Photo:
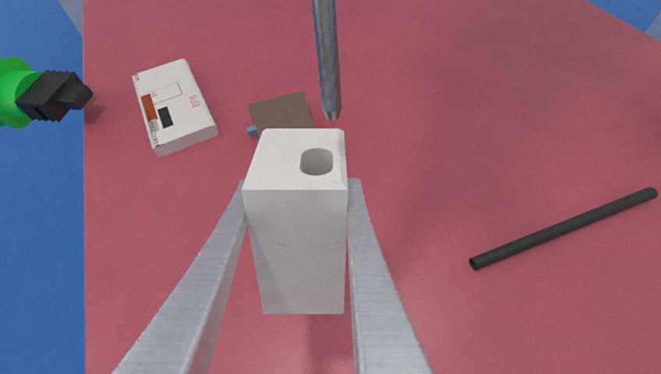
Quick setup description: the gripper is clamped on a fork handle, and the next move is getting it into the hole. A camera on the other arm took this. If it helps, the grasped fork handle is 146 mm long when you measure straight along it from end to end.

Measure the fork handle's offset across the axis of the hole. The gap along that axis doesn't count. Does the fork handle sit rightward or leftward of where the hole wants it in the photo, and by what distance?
Rightward, 5.7 mm

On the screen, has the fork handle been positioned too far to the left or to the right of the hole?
It has been positioned too far to the right.

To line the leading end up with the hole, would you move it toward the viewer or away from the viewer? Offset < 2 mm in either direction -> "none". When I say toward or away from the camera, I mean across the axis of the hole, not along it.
toward

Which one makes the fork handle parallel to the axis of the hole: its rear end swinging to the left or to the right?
right

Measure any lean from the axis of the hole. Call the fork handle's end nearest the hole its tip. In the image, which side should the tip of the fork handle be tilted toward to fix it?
Left

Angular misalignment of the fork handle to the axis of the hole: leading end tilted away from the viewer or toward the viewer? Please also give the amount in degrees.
toward, 0.2°

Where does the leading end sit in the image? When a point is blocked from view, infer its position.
[333, 115]

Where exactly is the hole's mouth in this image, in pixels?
[316, 161]

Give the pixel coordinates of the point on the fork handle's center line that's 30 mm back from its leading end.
[325, 14]

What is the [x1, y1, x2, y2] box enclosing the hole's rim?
[299, 148, 333, 175]

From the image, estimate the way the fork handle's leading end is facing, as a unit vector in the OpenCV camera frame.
[0.08, 0.82, 0.57]

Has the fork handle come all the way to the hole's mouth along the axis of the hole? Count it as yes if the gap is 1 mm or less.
no

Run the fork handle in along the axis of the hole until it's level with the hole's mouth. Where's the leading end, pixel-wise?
[332, 156]

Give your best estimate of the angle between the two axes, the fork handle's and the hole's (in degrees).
4.6°
